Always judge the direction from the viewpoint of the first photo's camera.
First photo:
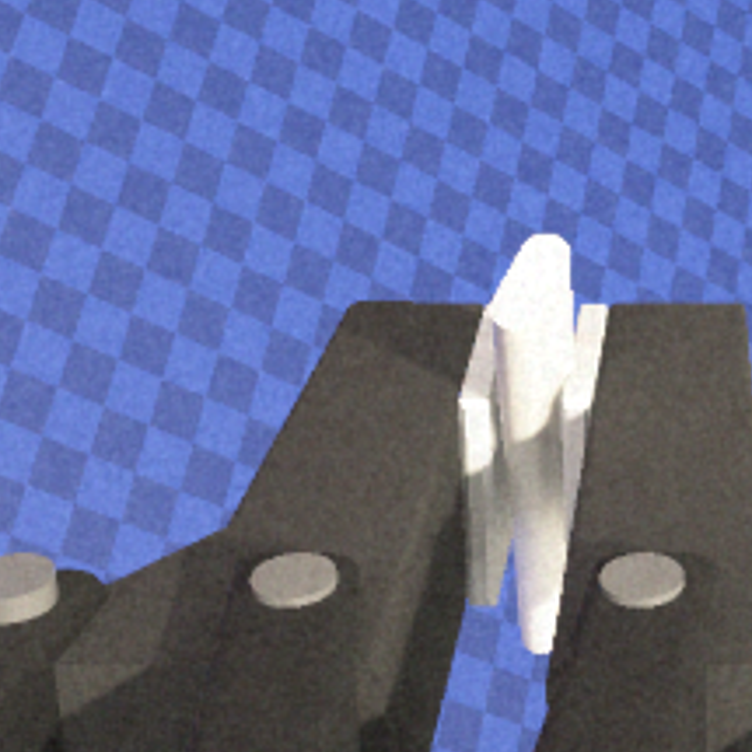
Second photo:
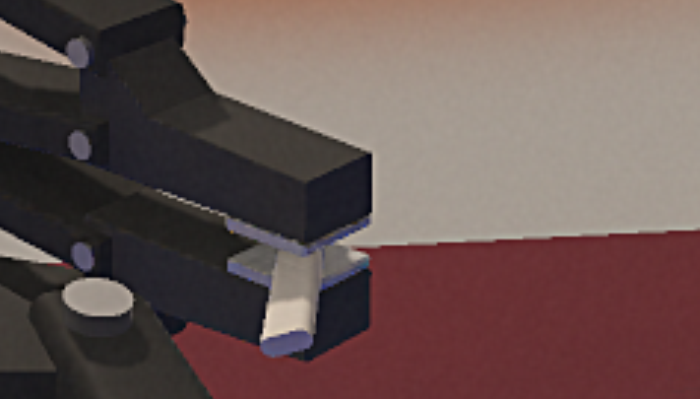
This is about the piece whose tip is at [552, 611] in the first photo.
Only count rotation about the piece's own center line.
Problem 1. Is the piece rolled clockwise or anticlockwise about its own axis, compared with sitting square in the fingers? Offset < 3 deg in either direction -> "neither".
clockwise
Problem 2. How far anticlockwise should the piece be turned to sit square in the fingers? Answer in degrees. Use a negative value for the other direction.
22
